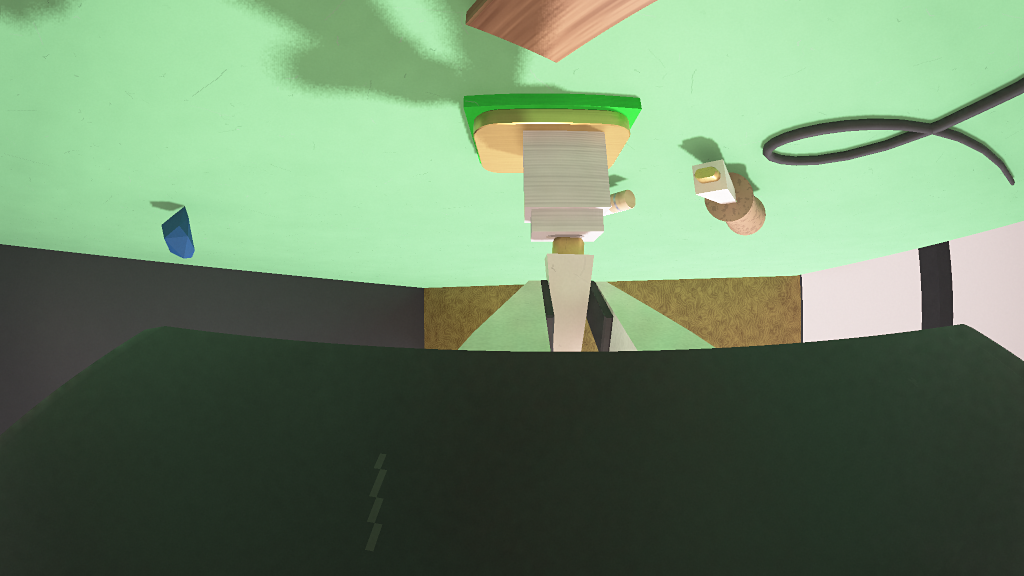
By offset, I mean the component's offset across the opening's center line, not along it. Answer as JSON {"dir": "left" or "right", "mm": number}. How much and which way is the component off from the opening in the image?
{"dir": "right", "mm": 1}
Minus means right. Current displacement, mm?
-1 mm
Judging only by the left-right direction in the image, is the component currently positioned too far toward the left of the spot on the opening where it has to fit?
No
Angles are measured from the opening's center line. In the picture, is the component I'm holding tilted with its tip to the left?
No
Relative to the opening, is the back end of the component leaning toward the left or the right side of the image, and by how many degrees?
Toward the left side, 2 degrees
